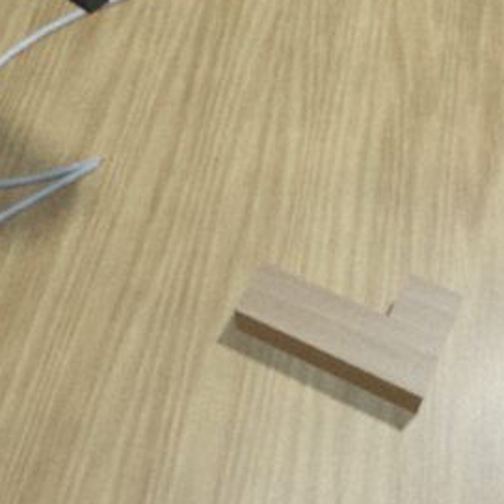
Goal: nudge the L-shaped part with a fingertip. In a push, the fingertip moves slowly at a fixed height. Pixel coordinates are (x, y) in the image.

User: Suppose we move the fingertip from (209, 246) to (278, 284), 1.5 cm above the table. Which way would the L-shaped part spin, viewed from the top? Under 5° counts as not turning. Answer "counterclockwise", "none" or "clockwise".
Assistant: none
